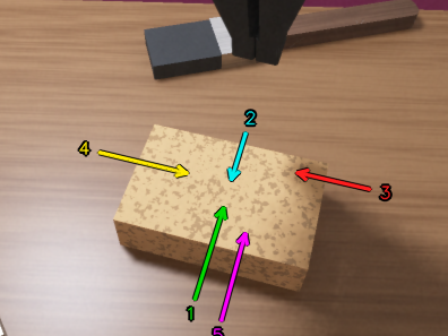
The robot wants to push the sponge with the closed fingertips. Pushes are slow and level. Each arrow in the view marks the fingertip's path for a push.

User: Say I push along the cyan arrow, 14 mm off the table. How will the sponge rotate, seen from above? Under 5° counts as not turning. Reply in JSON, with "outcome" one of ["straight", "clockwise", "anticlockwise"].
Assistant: {"outcome": "straight"}
